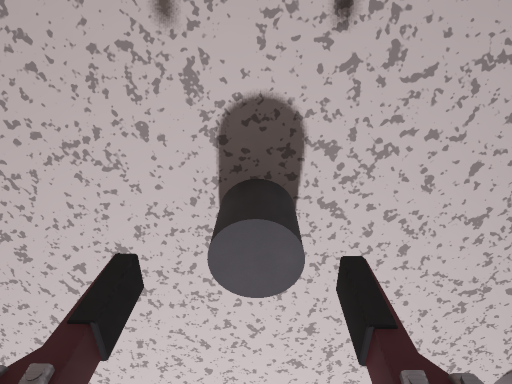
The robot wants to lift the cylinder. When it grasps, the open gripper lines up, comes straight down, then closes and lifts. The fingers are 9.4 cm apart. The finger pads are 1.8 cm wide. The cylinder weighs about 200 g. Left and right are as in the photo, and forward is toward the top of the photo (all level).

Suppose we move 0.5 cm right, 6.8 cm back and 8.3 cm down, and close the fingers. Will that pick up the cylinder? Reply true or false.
false

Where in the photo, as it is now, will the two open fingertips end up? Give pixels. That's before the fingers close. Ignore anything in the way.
(197, 269) and (311, 270)

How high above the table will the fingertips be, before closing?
3.2 cm

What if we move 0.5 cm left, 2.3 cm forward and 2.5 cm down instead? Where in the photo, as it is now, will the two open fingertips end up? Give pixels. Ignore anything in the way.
(141, 205) and (321, 207)

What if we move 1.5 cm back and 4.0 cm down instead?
(168, 248) and (319, 249)
